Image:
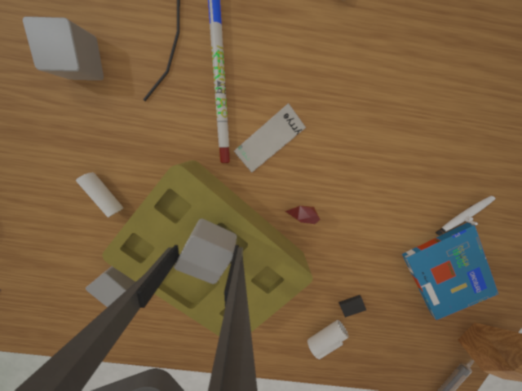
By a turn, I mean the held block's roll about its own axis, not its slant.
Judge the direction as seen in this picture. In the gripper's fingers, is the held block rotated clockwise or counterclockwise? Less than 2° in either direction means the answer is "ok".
clockwise
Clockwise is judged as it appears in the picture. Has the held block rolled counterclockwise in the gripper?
no
